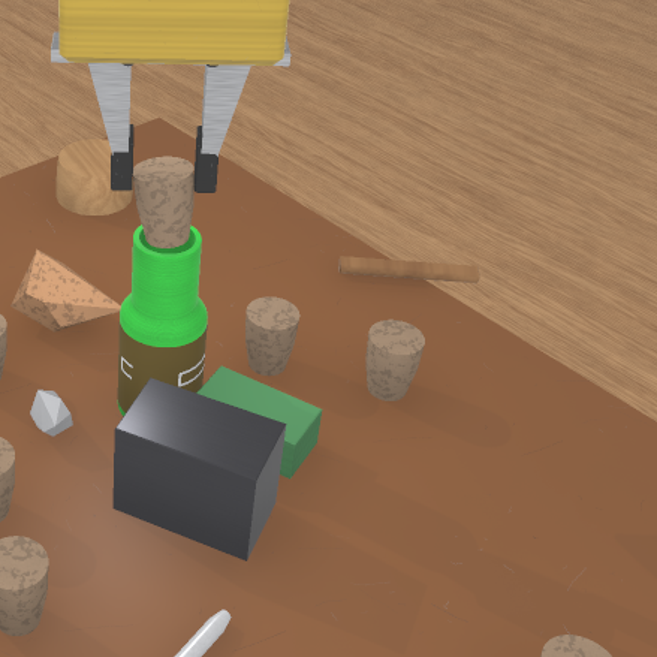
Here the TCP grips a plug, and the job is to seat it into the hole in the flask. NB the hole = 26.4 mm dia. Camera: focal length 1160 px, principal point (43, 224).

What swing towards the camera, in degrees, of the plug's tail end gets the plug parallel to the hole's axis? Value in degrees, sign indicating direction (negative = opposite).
6

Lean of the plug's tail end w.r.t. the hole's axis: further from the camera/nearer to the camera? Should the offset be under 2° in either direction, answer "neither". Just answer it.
Further

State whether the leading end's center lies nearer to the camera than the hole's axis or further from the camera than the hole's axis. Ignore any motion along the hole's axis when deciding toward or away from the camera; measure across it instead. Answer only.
Nearer

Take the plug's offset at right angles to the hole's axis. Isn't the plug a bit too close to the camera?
Yes

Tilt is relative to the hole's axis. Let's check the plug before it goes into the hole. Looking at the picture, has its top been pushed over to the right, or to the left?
Left

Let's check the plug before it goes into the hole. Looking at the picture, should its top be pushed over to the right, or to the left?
Right
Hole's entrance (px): (167, 237)
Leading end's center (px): (167, 237)
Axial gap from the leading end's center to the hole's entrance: 4 mm
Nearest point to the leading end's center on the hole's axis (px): (167, 231)
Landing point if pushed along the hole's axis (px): (167, 243)
